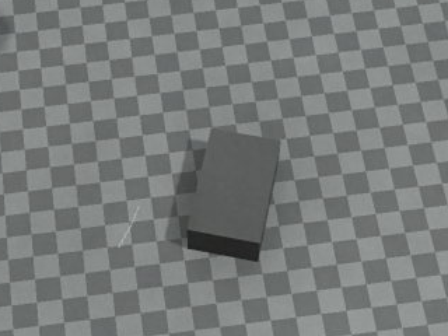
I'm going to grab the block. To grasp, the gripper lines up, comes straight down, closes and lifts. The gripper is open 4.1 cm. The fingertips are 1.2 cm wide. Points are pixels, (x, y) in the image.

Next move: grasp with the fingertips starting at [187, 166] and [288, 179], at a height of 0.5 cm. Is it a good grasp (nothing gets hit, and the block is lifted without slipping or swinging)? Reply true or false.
true
